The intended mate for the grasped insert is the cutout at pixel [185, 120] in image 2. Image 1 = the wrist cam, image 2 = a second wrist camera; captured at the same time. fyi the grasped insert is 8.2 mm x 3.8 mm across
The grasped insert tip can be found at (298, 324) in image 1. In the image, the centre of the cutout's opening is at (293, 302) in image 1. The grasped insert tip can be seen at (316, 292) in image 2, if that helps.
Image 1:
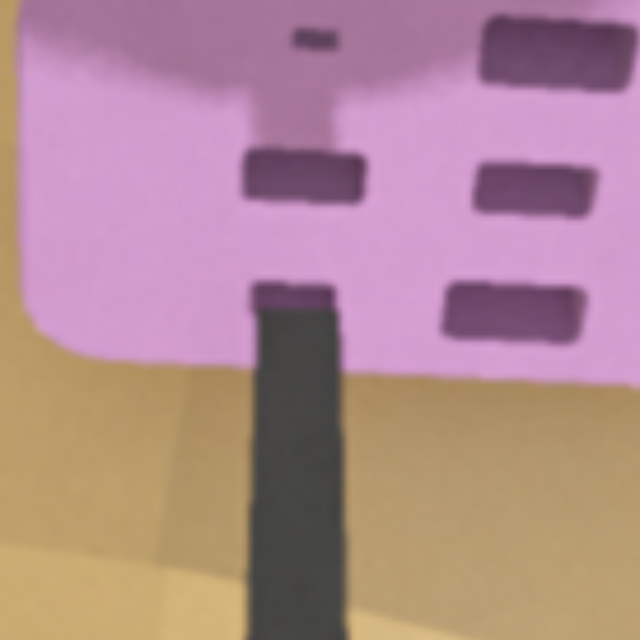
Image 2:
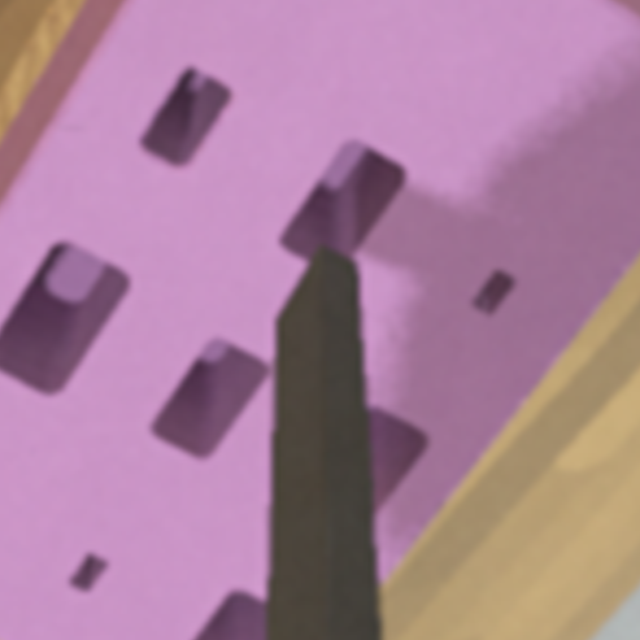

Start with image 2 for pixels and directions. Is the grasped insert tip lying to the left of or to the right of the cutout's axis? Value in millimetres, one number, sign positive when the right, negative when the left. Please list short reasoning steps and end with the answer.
Tip at (316, 292), cutout at (185, 120)
Gap along the axis ≈ 19.6 mm
Pushed straight in, it lands at (315, 189)
Its miss has a component of 133.8 px to the right
Scale that way ≈ 11.03 px/mm
Offset = 133.8 / 11.03 = 12.1 mm
So: 12.1
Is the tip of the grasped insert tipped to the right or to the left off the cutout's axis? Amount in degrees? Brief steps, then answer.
Tip at (316, 292)
30 mm back along its center line: (320, 513)
If it were straight, that would be at (320, 513)
The difference has a component of 0.0 px to the left
At about 15.21 px/mm, that's 0.0 / 15.21 = 0.0 mm
Its rear end leans asin(0.0 / 30) = 0° that way
So: 0 degrees
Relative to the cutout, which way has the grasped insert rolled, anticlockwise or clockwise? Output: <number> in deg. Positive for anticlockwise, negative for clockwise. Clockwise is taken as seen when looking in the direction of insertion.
4
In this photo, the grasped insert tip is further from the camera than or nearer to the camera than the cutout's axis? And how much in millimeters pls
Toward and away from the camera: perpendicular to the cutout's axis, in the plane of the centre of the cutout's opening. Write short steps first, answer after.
Image 2: tip at (316, 292), cutout at (185, 120)
Image 1: tip at (298, 324), cutout at (293, 302)
Let g be the gap along the axis, d the offset away from image 2's camera, and s the offset to the right in image 2
s ≈ 12.1 mm
In image 2 it looks 12.2 mm out along the axis: 0.4 g + 0.91 d - 0.09 s = 12.2
In image 1 it looks 2.1 mm out along the axis: 0.64 g - 0.31 d - 0.7 s = 2.1
Solving: g = 19.4 mm, d = 6.1 mm
So: Further, 6.1 mm
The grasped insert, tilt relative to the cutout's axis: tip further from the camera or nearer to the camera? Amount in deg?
0 degrees
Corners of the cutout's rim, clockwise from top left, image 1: (251, 281), (338, 286), (334, 321), (248, 317)
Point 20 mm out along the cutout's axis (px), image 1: (292, 431)
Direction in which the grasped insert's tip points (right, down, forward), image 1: [-0.04, -0.55, 0.84]
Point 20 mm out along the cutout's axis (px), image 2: (170, 219)
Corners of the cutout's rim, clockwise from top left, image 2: (187, 65), (236, 92), (183, 173), (135, 147)
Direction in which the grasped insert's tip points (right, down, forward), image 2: [0.00, -0.40, 0.92]
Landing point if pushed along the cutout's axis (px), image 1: (299, 201)
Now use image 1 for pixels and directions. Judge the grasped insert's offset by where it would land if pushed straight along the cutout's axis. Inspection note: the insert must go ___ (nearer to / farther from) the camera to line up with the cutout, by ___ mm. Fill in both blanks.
Farther from, 13.5 mm
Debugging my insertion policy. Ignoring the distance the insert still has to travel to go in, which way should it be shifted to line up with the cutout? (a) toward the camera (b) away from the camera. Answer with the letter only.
b
